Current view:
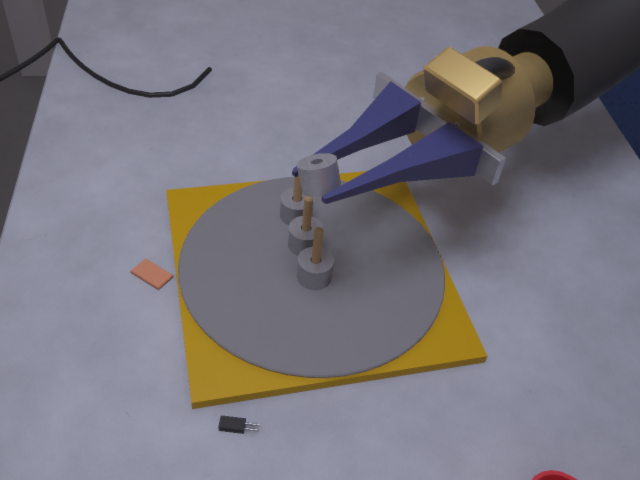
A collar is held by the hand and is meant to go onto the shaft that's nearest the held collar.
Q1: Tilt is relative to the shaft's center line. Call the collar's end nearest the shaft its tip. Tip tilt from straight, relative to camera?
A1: 16° toward the camera.
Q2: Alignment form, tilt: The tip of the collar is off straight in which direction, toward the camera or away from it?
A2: The tip is off straight by 16° toward the camera.
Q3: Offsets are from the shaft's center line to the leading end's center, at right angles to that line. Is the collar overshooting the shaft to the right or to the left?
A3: left
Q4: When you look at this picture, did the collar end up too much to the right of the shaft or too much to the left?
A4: left
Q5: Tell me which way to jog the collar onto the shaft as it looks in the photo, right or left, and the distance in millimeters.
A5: Right, 1.1 millimeters
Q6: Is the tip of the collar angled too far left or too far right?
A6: Too far right
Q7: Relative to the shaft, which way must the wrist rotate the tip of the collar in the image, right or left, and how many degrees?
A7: Left, 15 degrees
